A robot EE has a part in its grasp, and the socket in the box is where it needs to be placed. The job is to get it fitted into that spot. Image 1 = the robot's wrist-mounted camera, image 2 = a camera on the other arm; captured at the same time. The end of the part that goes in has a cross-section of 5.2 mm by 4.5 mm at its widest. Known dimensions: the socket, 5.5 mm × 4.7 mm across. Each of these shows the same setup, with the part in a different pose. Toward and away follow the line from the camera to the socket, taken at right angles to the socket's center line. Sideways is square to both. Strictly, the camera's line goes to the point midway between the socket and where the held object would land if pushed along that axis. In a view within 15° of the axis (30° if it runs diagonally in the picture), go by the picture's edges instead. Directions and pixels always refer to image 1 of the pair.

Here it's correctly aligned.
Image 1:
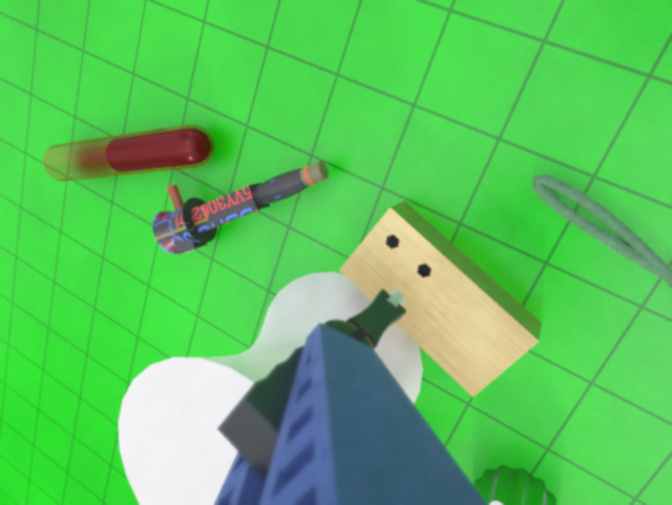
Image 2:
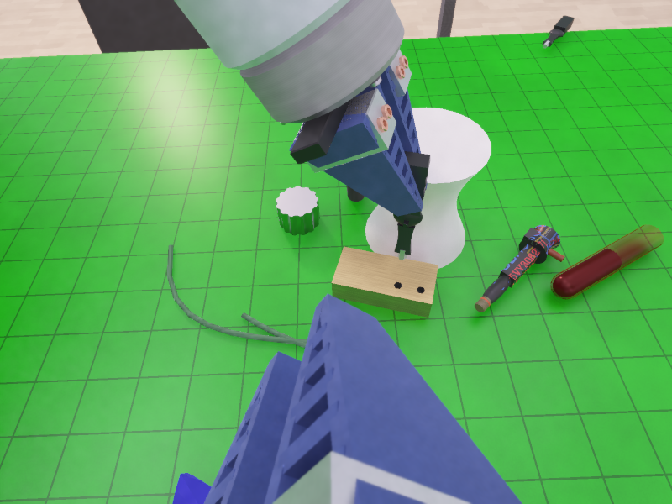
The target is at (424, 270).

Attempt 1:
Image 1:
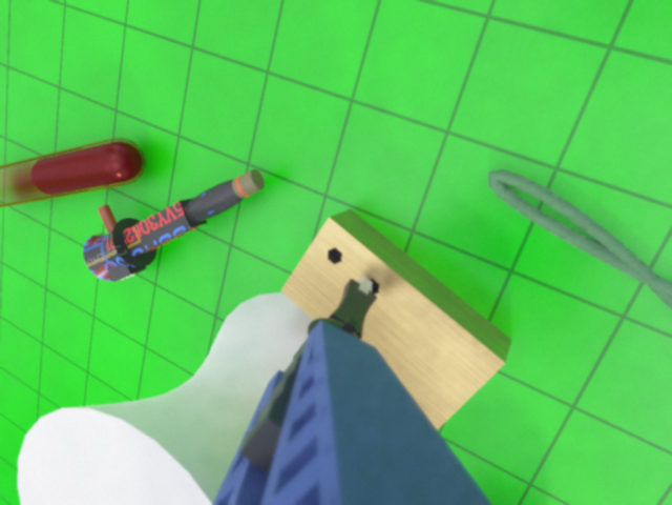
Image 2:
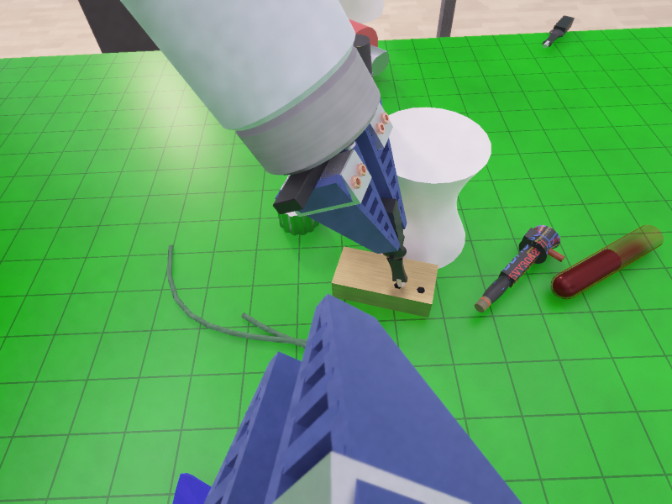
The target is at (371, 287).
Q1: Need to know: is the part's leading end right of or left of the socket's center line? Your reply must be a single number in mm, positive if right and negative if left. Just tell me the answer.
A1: -1.5
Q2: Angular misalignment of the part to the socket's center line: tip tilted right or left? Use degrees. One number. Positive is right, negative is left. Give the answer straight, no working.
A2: -11
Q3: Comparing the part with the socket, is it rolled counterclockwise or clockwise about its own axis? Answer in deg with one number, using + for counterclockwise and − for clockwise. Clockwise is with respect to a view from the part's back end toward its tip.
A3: -1
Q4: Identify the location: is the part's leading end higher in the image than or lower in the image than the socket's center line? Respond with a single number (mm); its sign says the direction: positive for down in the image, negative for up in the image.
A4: -1.1

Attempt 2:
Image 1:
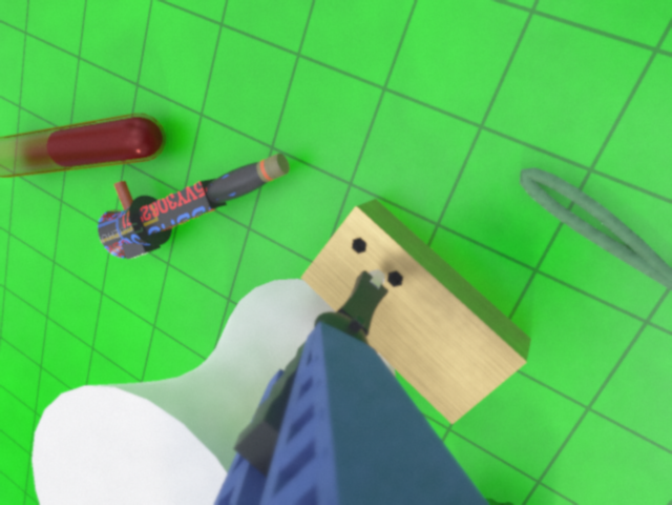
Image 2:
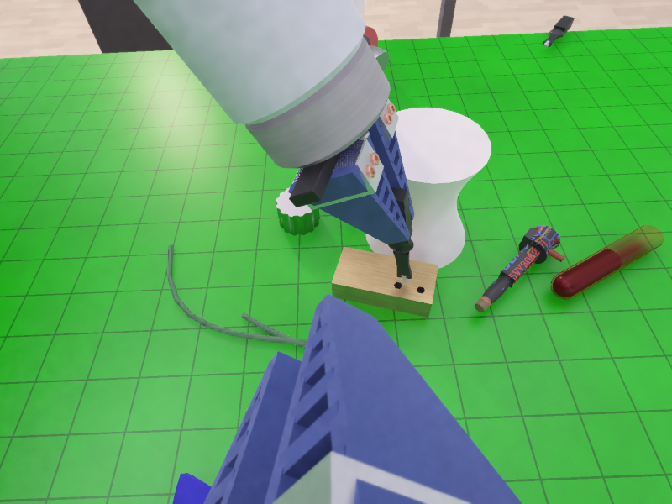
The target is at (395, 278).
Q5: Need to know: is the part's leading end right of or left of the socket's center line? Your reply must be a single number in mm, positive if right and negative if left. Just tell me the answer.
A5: -4.0
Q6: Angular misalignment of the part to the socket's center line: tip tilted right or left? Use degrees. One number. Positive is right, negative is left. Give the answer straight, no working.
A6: -7
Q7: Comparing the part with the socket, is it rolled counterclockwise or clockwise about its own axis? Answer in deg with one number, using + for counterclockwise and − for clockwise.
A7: -3
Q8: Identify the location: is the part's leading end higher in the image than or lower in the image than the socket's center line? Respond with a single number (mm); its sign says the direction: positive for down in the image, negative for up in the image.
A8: -1.4

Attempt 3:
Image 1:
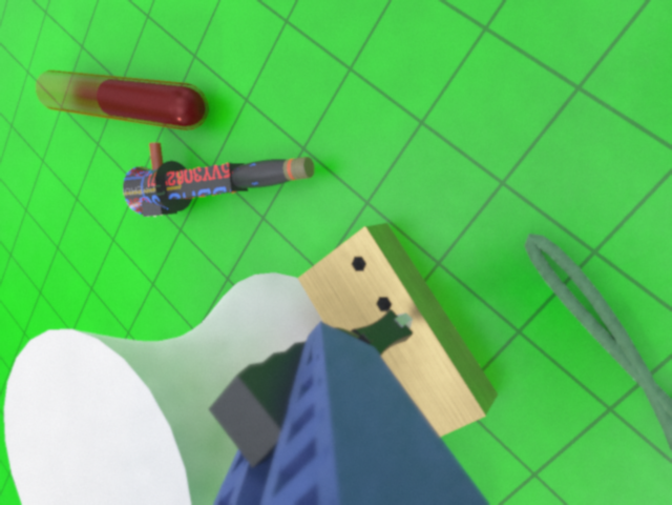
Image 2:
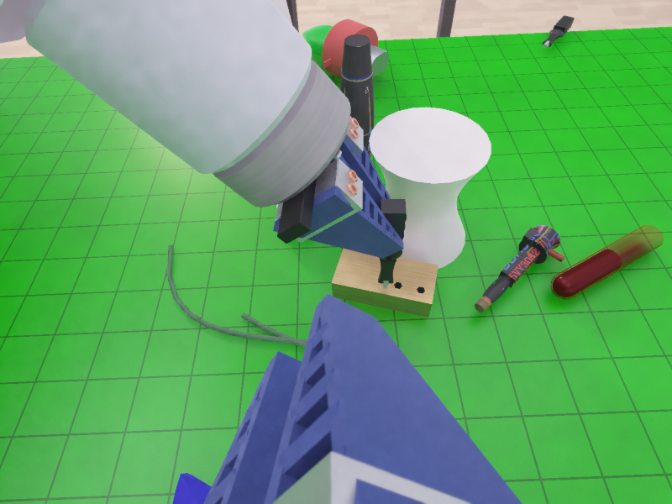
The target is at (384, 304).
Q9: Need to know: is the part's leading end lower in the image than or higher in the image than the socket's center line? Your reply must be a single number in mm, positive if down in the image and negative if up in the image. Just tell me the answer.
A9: +7.1
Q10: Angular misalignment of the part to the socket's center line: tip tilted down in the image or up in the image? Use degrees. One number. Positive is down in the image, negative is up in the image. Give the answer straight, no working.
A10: 0
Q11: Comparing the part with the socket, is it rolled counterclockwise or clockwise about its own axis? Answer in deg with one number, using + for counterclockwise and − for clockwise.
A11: +13
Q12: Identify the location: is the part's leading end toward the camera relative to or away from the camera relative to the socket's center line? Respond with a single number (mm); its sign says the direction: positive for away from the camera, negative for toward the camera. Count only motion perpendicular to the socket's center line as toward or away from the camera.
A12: -5.7

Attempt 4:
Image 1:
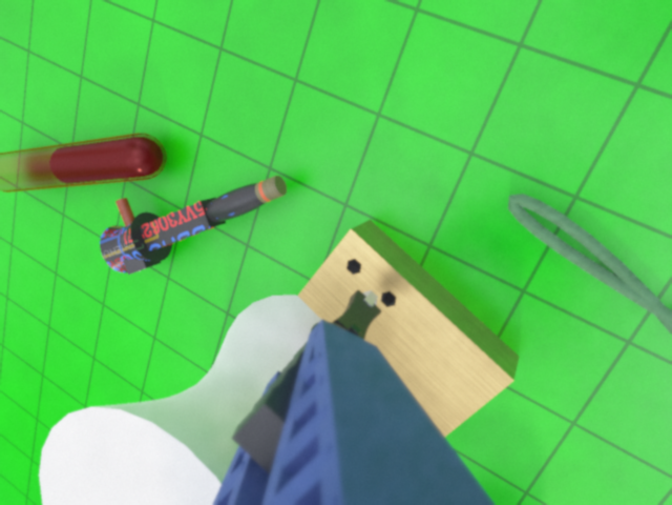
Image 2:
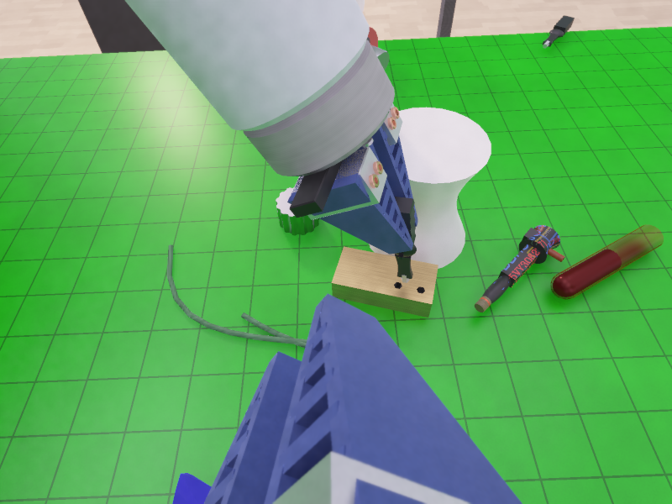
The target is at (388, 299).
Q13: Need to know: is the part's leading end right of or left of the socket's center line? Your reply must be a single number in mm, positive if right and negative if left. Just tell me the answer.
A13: -3.3
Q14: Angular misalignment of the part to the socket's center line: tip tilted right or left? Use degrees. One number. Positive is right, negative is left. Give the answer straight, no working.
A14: -9
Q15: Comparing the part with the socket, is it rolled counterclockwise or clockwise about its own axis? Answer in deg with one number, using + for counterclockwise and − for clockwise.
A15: -2
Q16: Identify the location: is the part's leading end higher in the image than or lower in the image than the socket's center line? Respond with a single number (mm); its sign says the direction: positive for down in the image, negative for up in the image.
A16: -2.2
